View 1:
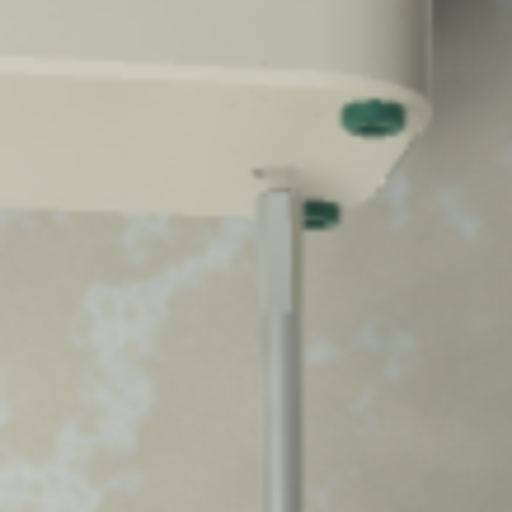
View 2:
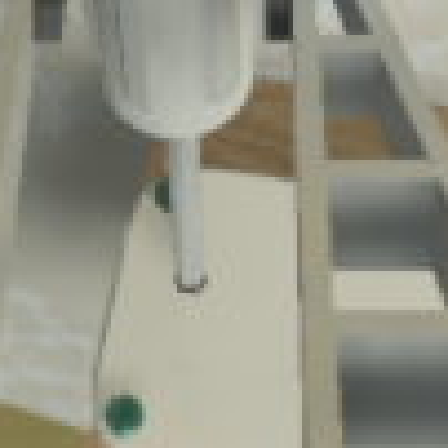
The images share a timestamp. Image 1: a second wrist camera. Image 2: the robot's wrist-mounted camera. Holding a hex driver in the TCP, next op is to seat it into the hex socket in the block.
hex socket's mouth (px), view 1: (278, 173)
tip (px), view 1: (279, 195)
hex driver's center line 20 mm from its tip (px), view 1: (280, 434)
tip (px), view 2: (190, 275)
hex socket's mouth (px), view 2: (191, 278)
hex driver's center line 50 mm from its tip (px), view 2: (179, 103)
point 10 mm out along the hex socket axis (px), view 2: (189, 248)
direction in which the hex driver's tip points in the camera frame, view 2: [0.01, 0.59, 0.80]
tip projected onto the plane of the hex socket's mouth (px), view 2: (190, 280)
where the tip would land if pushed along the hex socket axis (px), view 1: (279, 172)
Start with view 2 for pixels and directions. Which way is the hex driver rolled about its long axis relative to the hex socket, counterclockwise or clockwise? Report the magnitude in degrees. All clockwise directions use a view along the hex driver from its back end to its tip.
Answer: Can't tell exactly from this view: somewhere between 10 degrees clockwise and 27 degrees counterclockwise. A closer look or another angle would help.
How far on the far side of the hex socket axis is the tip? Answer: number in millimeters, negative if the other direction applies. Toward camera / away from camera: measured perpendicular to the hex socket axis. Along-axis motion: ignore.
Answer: -0.3
